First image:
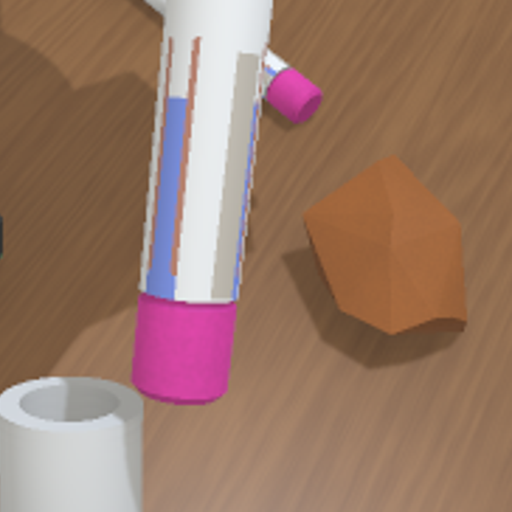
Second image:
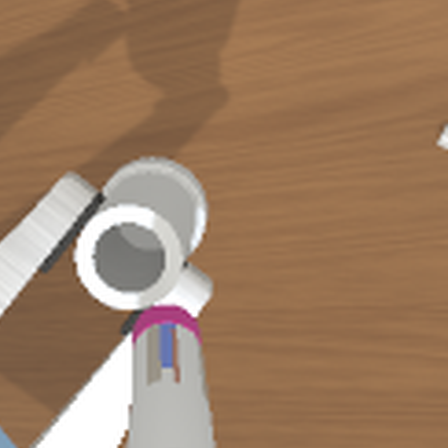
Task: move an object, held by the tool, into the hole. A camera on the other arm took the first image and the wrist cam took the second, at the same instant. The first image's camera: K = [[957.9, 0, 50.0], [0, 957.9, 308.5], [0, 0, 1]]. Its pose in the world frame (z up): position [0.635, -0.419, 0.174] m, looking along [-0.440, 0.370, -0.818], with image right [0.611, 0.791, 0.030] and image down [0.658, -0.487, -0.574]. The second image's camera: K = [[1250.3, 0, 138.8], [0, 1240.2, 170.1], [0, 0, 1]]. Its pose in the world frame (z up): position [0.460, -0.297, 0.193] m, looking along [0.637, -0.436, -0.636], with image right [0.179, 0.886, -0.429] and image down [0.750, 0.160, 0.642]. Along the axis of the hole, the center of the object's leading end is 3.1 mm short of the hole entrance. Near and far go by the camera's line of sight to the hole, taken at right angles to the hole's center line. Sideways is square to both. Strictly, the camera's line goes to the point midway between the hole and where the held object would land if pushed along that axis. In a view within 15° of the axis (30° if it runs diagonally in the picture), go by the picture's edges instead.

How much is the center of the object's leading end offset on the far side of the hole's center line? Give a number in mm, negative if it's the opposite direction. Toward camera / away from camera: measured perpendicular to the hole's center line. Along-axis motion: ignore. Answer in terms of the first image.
-4
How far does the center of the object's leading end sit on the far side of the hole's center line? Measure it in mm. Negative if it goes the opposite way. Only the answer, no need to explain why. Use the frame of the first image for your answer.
-4
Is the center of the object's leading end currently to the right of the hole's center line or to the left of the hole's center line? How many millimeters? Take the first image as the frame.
Right, 12 mm
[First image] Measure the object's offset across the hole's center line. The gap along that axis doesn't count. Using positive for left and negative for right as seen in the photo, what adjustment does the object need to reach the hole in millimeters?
+12 mm
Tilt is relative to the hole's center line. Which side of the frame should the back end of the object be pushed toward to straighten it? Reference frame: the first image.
Left
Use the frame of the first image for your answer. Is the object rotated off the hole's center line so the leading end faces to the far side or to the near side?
Near side
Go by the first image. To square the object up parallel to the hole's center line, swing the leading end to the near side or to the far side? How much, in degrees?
Far side, 4°
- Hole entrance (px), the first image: (69, 402)
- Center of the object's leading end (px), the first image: (177, 392)
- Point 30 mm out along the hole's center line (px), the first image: (67, 138)
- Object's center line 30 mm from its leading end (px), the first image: (207, 111)
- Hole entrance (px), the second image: (129, 258)
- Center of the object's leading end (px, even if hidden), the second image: (166, 333)
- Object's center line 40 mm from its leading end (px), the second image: (170, 430)
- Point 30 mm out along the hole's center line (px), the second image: (101, 311)
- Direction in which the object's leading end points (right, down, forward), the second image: [0.01, -0.17, 0.98]
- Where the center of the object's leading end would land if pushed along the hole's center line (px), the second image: (168, 328)
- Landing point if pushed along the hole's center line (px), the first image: (177, 419)
